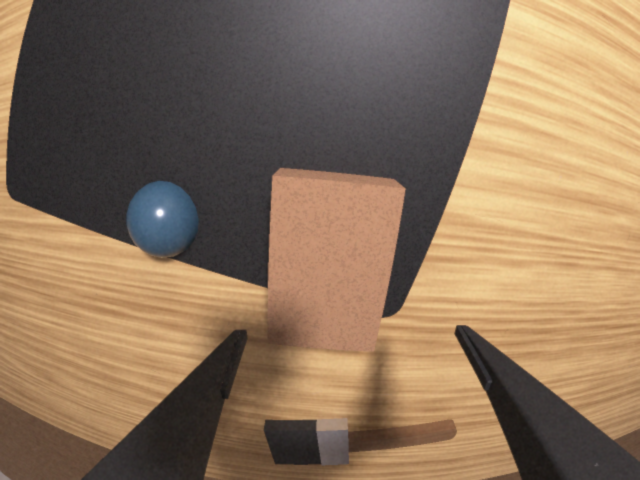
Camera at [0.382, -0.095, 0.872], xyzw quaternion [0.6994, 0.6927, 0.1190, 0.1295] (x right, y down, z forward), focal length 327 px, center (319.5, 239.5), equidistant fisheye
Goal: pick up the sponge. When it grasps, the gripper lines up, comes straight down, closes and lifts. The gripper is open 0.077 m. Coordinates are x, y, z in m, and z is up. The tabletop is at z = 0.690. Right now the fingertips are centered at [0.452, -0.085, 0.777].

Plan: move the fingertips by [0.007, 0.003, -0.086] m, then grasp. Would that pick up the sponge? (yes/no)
no
